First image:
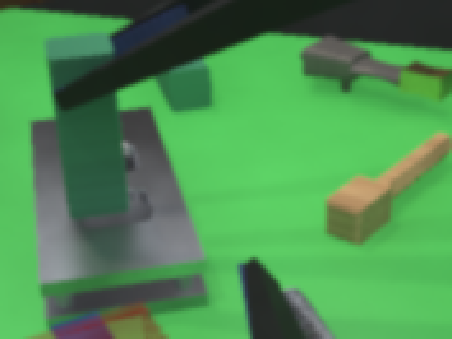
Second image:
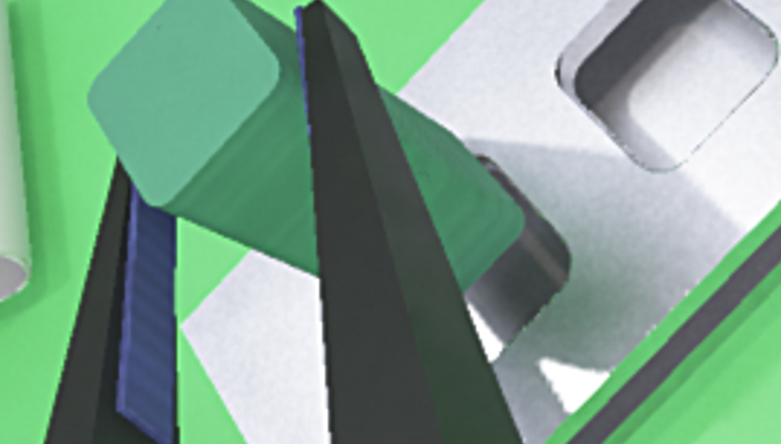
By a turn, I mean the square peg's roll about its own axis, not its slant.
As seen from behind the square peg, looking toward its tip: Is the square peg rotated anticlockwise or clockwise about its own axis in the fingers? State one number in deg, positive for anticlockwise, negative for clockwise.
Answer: 13
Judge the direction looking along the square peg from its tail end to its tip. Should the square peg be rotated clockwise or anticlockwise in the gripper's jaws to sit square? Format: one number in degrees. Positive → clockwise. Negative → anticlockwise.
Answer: 13
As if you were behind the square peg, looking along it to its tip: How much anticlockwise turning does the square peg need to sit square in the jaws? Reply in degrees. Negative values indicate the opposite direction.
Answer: -13
